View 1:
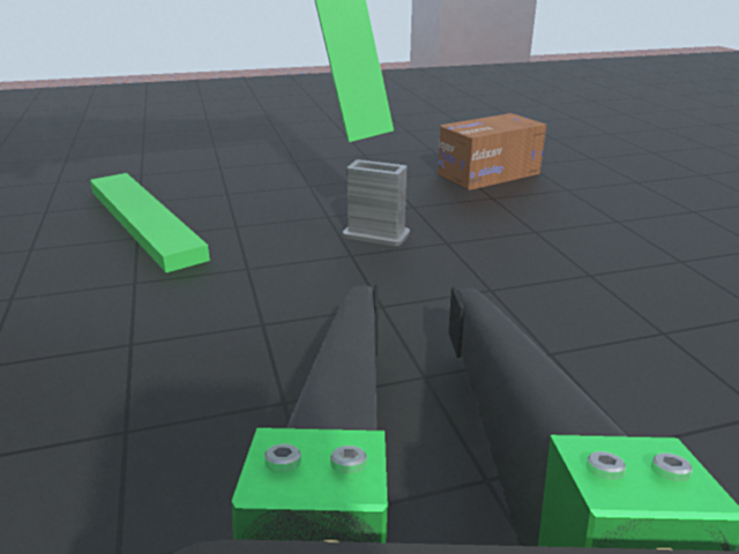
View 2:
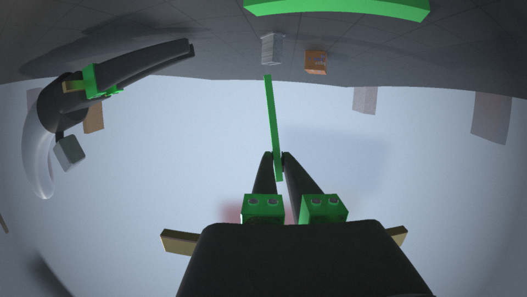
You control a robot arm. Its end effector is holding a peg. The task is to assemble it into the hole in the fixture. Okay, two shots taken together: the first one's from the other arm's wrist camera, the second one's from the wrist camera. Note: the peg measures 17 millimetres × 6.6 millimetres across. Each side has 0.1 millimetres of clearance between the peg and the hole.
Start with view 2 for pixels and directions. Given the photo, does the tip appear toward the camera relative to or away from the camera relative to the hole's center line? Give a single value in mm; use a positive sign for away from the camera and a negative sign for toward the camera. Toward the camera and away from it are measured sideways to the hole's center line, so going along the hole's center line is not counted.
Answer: -3.5
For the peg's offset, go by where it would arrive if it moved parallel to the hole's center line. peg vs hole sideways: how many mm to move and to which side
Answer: 3.3 mm, right
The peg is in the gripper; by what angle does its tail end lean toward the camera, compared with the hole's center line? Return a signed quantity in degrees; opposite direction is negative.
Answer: +11.5
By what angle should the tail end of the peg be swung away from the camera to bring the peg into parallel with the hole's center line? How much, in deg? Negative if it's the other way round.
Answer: +11.5
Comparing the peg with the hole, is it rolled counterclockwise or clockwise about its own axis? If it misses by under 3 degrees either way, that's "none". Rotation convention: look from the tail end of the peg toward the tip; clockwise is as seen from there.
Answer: counterclockwise
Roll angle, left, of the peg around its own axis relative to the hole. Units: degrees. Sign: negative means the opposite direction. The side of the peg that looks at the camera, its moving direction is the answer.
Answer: +30.3
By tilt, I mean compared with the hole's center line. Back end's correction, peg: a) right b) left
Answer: b
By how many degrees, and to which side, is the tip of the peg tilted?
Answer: 9.4° to the left
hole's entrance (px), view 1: (377, 166)
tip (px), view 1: (370, 135)
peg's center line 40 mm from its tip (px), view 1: (345, 23)
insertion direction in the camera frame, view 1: [0.00, 0.88, 0.48]
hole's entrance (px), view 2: (271, 63)
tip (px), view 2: (267, 76)
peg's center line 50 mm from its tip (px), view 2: (273, 128)
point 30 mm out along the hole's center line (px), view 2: (269, 93)
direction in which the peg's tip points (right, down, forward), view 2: [-0.12, -0.99, -0.10]
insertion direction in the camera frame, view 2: [0.04, -0.95, -0.30]
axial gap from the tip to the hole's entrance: 13.7 mm
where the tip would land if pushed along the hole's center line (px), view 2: (267, 62)
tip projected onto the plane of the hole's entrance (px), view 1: (370, 170)
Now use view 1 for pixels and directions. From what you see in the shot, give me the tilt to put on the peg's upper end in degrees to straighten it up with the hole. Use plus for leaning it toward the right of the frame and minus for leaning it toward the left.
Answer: 13.0°
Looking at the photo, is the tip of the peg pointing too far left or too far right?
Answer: It's pointing too far right.
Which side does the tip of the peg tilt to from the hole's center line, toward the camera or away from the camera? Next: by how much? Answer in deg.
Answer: toward, 7.0 degrees
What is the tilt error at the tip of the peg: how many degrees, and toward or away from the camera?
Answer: 7.0° toward the camera
